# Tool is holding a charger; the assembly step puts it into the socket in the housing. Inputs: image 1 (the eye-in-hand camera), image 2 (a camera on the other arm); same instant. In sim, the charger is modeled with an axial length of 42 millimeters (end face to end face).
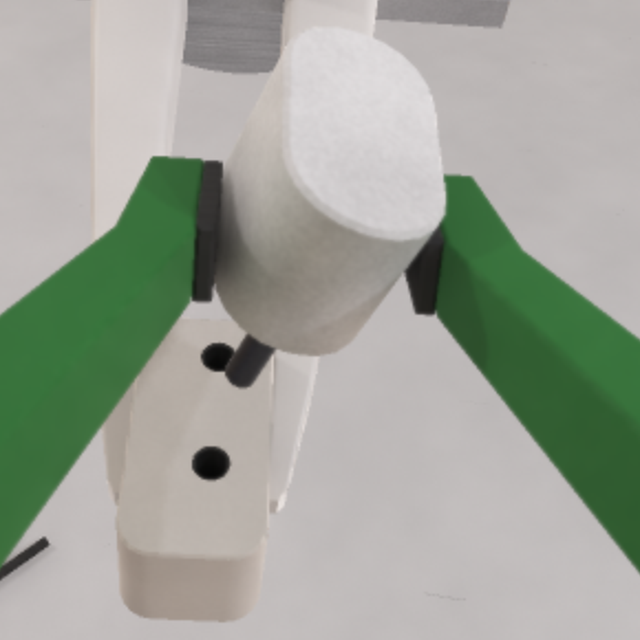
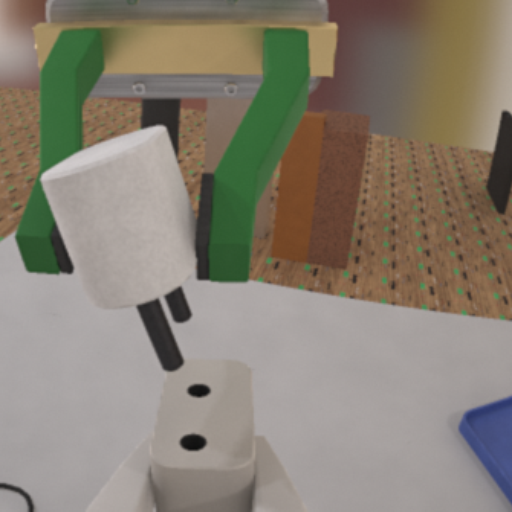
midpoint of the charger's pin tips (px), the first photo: (241, 320)
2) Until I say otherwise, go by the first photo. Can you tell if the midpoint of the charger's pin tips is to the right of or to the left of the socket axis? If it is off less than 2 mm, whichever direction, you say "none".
right
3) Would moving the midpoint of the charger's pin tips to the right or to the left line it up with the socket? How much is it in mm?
left, 3 mm
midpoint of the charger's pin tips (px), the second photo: (179, 341)
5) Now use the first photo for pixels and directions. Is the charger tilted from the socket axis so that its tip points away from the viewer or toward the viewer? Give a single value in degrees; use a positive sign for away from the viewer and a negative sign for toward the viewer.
0
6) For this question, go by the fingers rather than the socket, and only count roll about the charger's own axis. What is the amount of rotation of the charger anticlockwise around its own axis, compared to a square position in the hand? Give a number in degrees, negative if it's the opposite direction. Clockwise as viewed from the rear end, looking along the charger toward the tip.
0
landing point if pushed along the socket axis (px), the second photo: (182, 417)
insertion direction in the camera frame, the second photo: [-0.01, 0.98, 0.18]
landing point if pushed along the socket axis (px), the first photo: (235, 402)
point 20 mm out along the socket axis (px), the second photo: (194, 341)
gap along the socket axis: 21 mm
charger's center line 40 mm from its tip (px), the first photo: (358, 131)
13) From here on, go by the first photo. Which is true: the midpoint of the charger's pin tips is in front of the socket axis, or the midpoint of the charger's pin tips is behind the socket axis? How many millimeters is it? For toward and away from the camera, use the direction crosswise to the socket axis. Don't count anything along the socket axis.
behind, 1 mm
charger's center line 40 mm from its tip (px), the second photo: (110, 157)
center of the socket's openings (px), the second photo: (196, 414)
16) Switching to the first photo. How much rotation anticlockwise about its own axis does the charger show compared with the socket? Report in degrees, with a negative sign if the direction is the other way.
0
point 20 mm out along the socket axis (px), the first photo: (219, 328)
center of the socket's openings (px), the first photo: (215, 407)
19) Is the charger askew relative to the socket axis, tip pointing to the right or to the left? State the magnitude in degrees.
left, 18°
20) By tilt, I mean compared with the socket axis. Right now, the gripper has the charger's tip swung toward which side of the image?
Left
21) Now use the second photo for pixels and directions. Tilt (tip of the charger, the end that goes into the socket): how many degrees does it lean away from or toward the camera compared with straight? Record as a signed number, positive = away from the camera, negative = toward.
-2°
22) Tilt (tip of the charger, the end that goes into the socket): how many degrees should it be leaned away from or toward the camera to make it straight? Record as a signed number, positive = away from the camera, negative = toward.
2°
